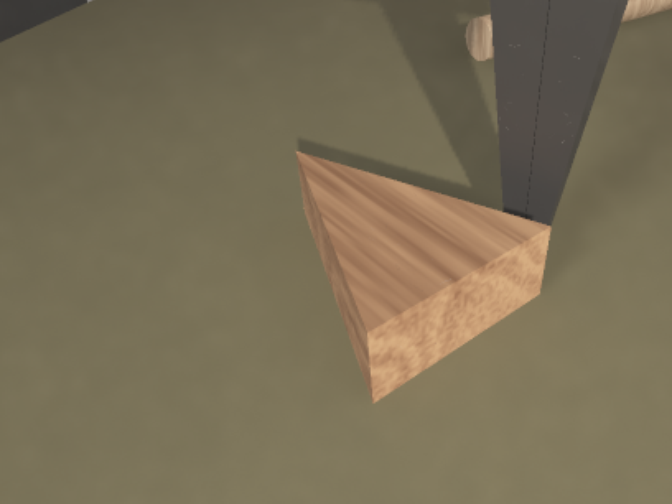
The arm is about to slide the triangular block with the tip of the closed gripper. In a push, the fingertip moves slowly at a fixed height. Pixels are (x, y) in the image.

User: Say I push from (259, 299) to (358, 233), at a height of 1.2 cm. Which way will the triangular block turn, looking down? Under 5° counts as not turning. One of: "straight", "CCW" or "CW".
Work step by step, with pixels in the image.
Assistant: In the image, it goes mostly right.
The center of mass is at (400, 260).
The push's line passes above the center of mass.
Pushing right, above the center of mass, turns it clockwise.
Answer: CW
